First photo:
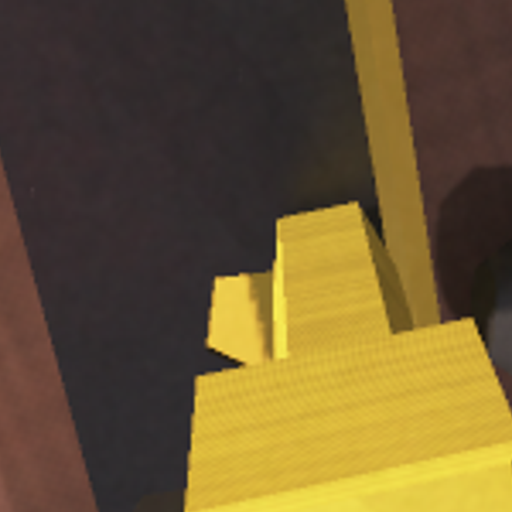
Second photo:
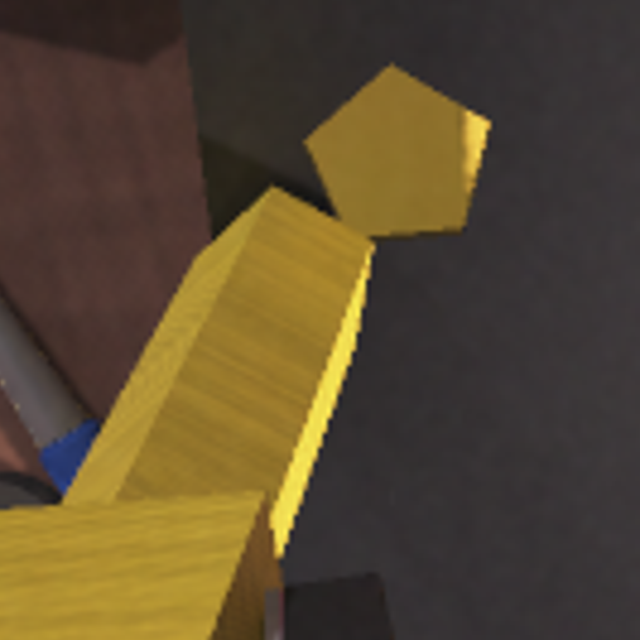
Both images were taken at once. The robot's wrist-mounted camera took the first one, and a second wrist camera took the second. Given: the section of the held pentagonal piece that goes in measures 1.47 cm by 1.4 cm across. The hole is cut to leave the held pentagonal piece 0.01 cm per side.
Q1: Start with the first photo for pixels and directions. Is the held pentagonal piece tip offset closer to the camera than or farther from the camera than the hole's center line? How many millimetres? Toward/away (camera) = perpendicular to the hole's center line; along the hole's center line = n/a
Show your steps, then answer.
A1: The first photo: tip at (330, 259), hole at (263, 324)
The second photo: tip at (290, 272), hole at (399, 163)
Let g be the gap along the axis, d the offset away from the first photo's camera, and s the offset to the right in the first photo
s ≈ 5.5 mm
In the first photo it looks -9.5 mm out along the axis: 0.37 g + 0.93 d - 0.04 s = -9.5
In the second photo it looks 8.7 mm out along the axis: 0.28 g - 0.91 d - 0.31 s = 8.7
Solving: g = 2.1 mm, d = -10.8 mm
Answer: 10.8 mm closer
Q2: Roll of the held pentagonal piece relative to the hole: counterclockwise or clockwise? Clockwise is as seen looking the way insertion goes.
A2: Counterclockwise
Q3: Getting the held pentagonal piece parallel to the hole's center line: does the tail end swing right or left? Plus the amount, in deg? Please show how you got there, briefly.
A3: Tip at (330, 259)
50 mm back along its center line: (356, 416)
If it were straight, that would be at (289, 442)
The difference has a component of 56.8 px right
At about 11.5 px/mm, that's 56.8 / 11.5 = 4.9 mm
Its tail end leans asin(4.9 / 50) = 6° that way, so its tip points left
Answer: 6 deg left
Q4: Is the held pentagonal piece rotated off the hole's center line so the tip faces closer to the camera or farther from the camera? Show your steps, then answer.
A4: Tip at (330, 259)
50 mm back along its center line: (356, 416)
If it were straight, that would be at (289, 442)
The difference has a component of 40.3 px closer to the camera
At about 10.32 px/mm, that's 40.3 / 10.32 = 3.9 mm
Its tail end leans asin(3.9 / 50) = 4° that way, so its tip points farther from the camera
Answer: Farther
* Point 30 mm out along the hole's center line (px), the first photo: (232, 428)
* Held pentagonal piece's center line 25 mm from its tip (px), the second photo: (233, 401)
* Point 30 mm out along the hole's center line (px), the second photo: (398, 289)
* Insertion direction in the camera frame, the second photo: [0.05, -0.48, 0.88]
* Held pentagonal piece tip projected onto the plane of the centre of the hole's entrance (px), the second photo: (291, 264)
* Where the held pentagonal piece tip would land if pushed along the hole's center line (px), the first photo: (331, 254)
